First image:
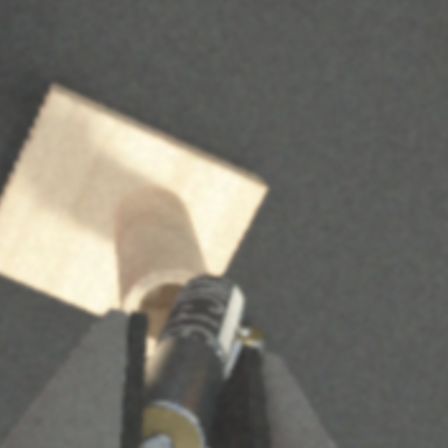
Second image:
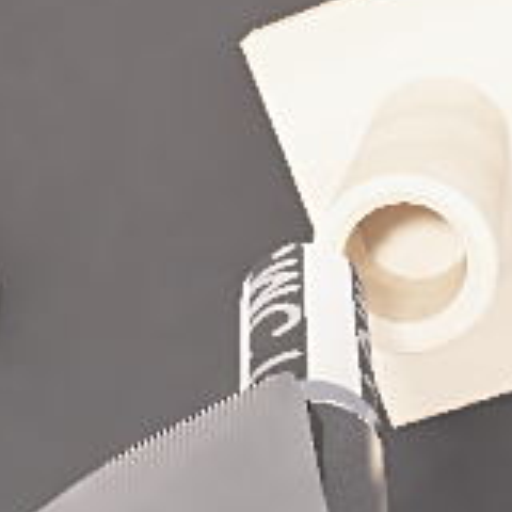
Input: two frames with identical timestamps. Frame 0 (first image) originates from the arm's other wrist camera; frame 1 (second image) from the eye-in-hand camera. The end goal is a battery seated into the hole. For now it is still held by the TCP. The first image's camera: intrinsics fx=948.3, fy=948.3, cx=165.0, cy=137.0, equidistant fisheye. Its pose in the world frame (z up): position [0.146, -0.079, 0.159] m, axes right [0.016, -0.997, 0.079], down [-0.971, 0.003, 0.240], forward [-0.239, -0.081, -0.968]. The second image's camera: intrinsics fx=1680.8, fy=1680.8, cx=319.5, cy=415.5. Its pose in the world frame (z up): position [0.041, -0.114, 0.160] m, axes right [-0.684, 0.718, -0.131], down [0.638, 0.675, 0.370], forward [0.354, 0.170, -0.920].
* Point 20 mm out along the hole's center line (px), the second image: (381, 341)
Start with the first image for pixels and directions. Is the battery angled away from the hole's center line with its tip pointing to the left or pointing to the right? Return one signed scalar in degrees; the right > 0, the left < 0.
13.6
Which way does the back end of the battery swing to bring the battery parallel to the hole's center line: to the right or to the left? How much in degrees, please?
13.6° right
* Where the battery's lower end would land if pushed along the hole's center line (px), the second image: (316, 269)
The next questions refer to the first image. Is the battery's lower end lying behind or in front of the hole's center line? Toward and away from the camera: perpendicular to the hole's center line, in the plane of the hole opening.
In front
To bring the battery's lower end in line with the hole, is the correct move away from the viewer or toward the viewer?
Away
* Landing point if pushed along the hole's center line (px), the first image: (204, 284)
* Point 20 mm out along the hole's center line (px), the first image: (182, 373)
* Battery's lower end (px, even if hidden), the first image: (210, 304)
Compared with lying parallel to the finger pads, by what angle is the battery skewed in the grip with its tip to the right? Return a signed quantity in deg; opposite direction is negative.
11.4
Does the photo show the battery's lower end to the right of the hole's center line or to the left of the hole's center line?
Right
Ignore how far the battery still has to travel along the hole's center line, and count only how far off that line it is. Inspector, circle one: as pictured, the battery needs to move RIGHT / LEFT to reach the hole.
Left
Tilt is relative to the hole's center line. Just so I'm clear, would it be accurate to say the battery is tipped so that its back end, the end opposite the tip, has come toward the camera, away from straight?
Yes
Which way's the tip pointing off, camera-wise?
Away from the camera.
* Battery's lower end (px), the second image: (303, 296)
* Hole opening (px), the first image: (171, 316)
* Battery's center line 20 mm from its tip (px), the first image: (191, 357)
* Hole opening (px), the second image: (403, 267)
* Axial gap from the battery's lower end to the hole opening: 8.1 mm
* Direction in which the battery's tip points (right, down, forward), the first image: [0.17, -0.20, 0.96]
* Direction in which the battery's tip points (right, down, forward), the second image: [-0.03, -0.55, 0.83]
